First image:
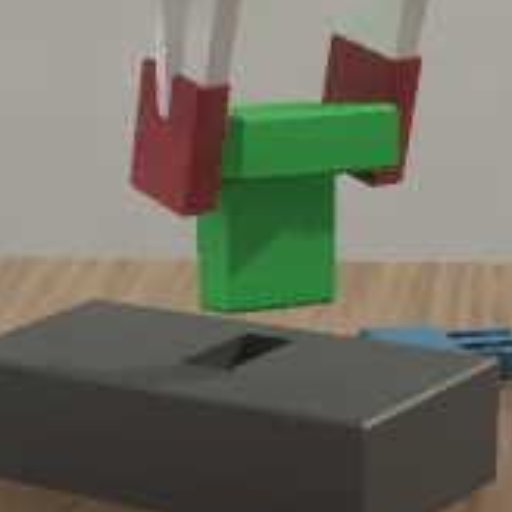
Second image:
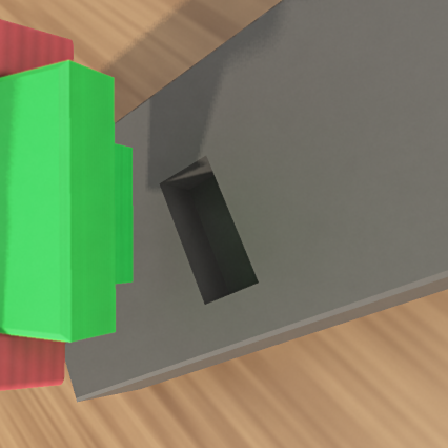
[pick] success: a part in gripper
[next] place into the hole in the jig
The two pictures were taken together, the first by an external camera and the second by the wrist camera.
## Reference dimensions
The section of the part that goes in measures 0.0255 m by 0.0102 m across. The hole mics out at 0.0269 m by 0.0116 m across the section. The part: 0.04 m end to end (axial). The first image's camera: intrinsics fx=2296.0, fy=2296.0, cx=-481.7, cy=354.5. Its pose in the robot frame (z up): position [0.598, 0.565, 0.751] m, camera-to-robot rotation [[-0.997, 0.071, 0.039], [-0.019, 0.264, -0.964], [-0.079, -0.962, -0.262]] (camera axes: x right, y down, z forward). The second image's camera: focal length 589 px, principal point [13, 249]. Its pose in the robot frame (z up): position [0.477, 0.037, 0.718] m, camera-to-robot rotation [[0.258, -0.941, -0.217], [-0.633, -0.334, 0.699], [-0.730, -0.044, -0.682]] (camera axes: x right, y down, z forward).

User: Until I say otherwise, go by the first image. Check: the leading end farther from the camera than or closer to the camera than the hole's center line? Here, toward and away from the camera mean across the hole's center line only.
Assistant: Closer
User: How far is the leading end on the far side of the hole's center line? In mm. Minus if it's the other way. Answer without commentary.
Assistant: -11.8
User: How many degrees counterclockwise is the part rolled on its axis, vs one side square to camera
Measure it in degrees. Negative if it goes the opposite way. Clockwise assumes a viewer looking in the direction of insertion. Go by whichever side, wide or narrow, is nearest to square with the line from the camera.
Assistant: +36
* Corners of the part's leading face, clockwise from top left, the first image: [204, 310], [303, 299], [328, 303], [229, 314]
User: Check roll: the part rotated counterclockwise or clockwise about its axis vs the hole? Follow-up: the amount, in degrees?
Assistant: Clockwise, 24°
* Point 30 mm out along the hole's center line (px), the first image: [237, 212]
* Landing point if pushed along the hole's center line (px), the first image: [266, 367]
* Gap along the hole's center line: 12.8 mm
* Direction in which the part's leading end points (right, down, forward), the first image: [0.06, 0.99, 0.15]
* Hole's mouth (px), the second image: [205, 229]
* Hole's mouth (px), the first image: [237, 351]
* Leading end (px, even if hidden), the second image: [112, 216]
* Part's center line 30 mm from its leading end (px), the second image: [12, 210]
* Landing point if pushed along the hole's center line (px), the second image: [149, 221]
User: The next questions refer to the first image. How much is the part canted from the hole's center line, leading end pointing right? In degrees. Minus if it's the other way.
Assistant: +1
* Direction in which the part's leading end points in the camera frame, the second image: [0.66, -0.01, 0.75]
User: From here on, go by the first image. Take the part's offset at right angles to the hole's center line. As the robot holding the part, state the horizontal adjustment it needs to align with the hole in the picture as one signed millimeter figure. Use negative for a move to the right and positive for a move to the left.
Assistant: +5.8 mm
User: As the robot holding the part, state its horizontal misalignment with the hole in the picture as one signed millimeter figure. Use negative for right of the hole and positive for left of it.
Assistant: -5.8 mm
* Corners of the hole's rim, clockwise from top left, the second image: [159, 183], [206, 155], [258, 282], [204, 304]
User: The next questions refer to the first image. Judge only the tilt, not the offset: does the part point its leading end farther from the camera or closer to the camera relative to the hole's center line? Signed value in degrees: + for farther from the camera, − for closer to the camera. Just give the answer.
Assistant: -7
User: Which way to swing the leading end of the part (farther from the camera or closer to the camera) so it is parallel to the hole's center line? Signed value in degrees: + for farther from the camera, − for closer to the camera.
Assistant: +7
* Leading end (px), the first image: [266, 306]
